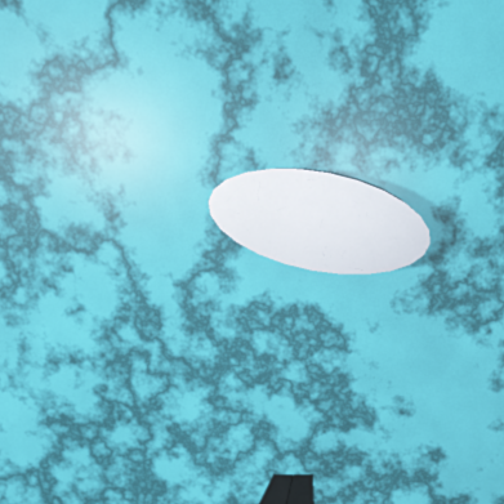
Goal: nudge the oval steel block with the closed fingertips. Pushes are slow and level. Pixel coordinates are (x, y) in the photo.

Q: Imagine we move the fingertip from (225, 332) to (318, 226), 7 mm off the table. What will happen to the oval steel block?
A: It slides along with almost no turn.
